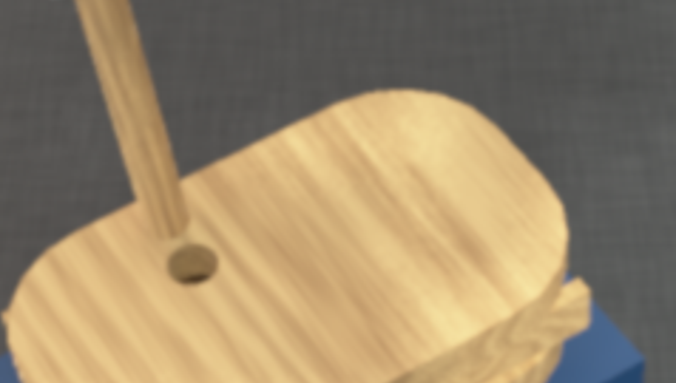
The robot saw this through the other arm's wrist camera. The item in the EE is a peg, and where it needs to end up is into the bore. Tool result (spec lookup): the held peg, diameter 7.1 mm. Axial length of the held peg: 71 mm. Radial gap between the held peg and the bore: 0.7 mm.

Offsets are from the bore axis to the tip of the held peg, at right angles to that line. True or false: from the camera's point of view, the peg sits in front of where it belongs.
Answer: False

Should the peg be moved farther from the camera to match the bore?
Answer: No

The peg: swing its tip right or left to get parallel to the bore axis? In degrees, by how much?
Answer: 3° left

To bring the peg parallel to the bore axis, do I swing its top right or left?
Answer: Right

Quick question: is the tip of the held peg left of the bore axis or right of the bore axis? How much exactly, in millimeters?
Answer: 2.6 mm left

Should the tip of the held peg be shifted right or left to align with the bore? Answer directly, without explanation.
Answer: Right
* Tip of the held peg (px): [167, 222]
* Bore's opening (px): [192, 264]
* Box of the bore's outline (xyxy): [165, 243, 219, 285]
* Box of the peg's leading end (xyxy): [145, 205, 189, 240]
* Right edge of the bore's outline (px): [218, 259]
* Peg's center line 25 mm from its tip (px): [137, 119]
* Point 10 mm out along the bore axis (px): [184, 223]
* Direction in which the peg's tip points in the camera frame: [0.13, 0.66, 0.74]
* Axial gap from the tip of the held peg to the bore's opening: 2.6 mm
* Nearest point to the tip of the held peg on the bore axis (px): [190, 253]
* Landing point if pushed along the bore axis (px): [169, 233]
